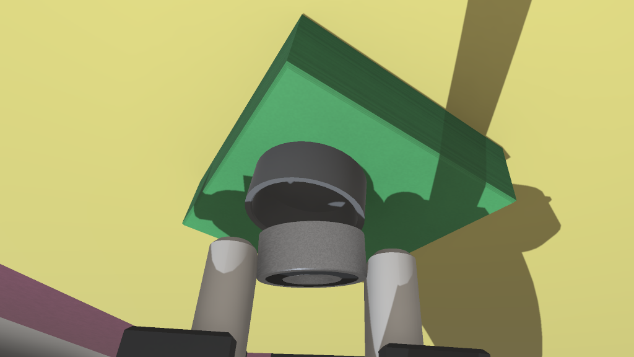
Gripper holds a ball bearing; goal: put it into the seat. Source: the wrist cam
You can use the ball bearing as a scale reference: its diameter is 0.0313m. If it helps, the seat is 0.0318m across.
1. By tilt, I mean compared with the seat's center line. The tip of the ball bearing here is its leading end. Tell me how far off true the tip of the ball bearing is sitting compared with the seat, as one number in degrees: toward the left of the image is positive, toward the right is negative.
9°
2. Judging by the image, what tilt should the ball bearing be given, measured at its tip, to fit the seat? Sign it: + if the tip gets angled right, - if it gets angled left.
9°
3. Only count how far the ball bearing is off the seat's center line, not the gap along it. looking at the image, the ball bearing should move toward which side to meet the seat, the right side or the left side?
the left side
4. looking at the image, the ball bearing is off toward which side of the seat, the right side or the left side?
the right side
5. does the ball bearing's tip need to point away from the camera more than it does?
yes
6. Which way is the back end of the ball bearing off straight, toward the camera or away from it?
Away from the camera, by 13°.
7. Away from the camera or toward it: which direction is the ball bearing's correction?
Toward the camera.
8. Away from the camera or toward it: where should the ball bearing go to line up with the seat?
Toward it
